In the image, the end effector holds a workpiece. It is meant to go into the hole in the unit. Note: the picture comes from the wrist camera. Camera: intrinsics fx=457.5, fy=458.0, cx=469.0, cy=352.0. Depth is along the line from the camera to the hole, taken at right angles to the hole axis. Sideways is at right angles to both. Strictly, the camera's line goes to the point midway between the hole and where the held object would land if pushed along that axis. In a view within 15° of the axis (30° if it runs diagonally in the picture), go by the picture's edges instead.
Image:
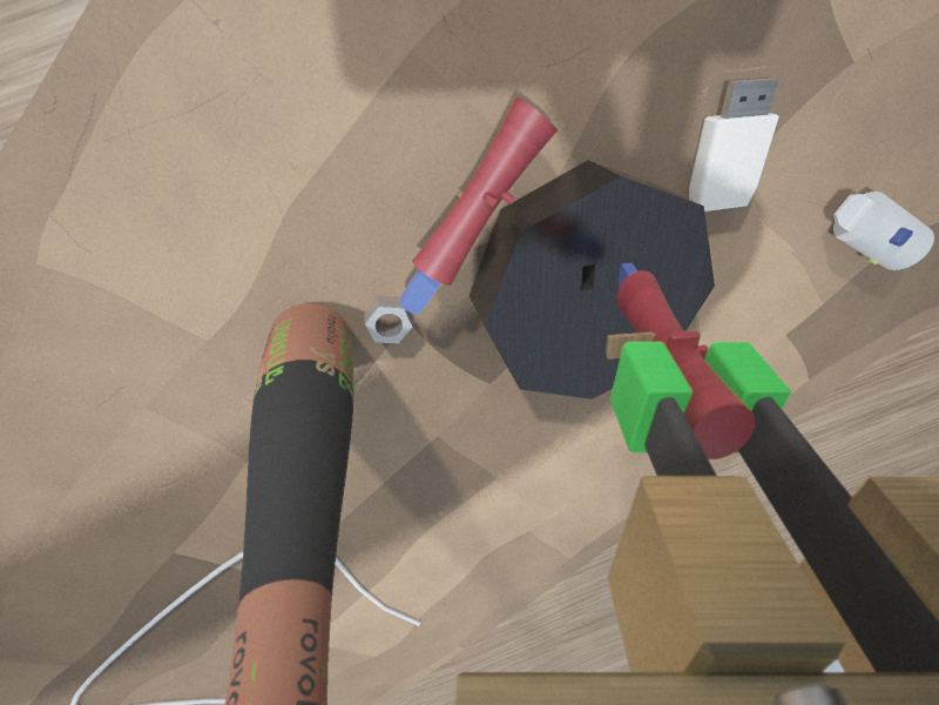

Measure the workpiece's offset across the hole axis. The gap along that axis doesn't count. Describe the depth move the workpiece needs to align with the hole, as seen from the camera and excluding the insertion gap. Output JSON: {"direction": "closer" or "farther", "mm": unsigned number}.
{"direction": "closer", "mm": 2.0}
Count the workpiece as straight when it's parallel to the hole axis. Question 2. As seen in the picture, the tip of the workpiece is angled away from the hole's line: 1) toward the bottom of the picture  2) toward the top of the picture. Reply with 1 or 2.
2
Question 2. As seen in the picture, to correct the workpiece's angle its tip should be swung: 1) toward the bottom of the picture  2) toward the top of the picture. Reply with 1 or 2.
1
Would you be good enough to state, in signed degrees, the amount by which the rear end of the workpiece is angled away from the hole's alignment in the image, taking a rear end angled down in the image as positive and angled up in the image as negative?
+10°
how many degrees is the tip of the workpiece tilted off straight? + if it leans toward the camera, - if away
-9°
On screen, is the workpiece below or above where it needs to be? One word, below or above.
above
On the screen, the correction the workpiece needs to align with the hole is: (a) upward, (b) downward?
(b) downward
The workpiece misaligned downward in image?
No
